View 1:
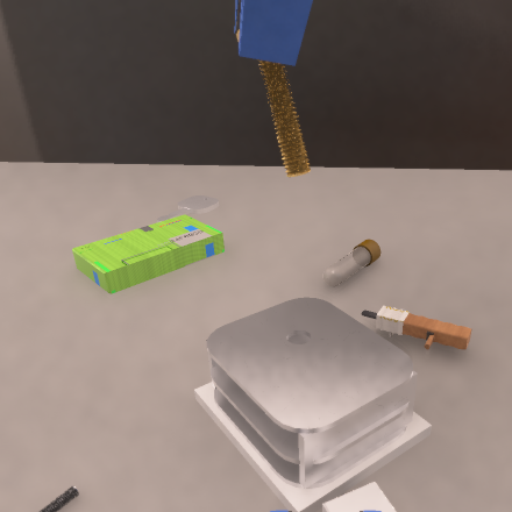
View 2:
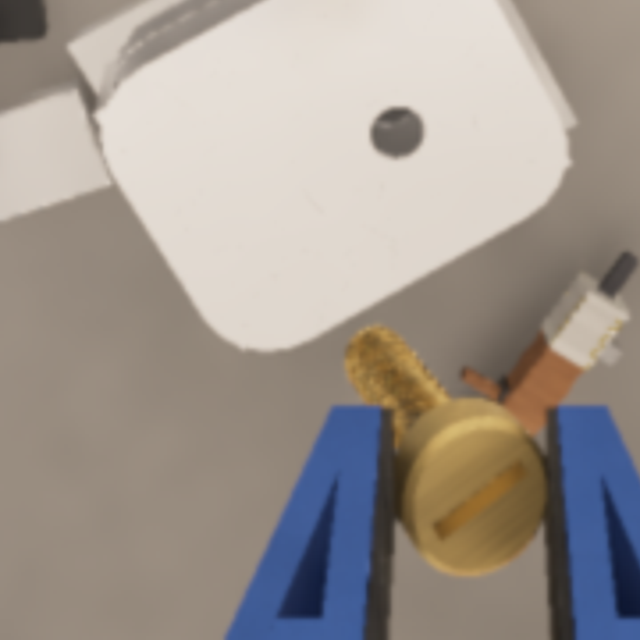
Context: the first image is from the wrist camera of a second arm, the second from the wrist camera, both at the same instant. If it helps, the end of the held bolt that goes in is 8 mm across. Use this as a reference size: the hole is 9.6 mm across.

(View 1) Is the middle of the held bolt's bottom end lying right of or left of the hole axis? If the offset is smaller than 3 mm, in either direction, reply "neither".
neither
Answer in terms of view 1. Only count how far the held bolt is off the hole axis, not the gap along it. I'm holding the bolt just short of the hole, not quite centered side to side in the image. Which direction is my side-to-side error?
Rightward.
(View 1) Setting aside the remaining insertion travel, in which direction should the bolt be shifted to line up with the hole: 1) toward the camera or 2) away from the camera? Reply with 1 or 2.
2
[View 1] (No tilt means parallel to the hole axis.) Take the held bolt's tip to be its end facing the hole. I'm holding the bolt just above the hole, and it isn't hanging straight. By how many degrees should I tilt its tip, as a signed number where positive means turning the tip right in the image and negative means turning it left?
-13°
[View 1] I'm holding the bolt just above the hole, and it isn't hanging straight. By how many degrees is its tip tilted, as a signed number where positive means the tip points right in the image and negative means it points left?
13°
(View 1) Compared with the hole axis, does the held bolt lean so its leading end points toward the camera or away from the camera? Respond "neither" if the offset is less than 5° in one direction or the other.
Toward
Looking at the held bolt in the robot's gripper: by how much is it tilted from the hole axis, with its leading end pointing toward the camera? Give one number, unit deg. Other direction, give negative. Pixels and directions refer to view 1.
+8
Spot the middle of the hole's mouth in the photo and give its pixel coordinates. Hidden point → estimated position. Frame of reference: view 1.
(299, 337)
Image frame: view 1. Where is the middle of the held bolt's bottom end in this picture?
(298, 173)
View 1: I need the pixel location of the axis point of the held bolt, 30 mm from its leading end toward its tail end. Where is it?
(273, 70)
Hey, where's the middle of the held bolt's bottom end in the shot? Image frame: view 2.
(374, 356)
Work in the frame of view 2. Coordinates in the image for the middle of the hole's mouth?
(397, 132)
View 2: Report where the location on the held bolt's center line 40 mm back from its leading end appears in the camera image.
(474, 491)
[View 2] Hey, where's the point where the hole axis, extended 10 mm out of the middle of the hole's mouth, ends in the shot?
(404, 157)
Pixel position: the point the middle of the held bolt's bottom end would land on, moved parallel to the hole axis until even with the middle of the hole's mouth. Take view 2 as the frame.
(337, 137)
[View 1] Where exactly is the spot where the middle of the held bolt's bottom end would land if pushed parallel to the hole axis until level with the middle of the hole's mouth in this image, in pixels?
(303, 352)
